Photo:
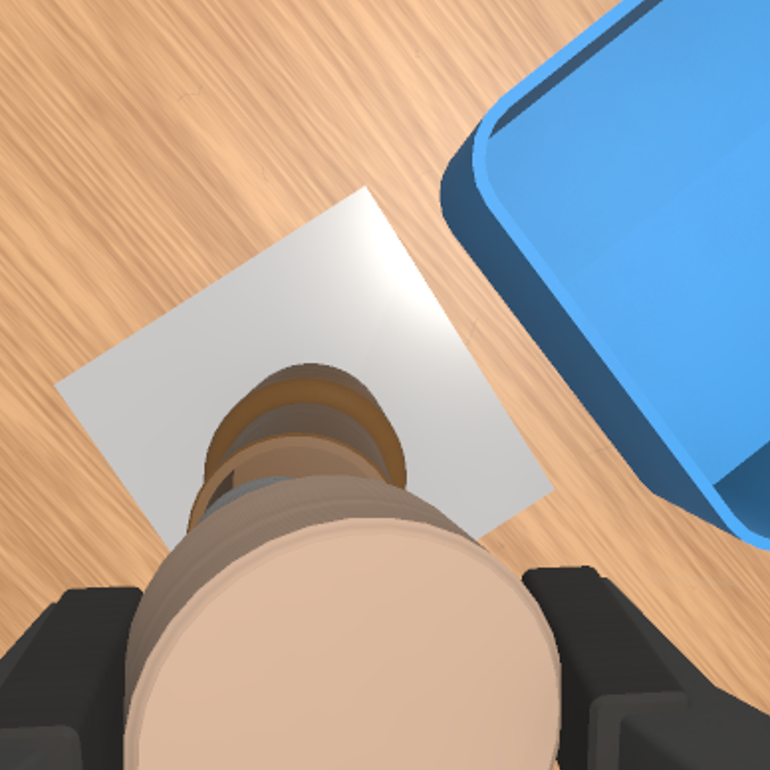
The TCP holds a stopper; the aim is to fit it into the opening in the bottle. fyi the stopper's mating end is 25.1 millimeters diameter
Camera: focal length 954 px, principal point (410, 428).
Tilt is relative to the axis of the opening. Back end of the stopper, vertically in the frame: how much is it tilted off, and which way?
4°, down

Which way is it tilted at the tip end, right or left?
left

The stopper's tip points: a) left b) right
a

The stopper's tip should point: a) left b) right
b

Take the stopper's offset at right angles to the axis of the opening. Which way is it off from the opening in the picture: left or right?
Left

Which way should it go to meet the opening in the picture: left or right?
Right
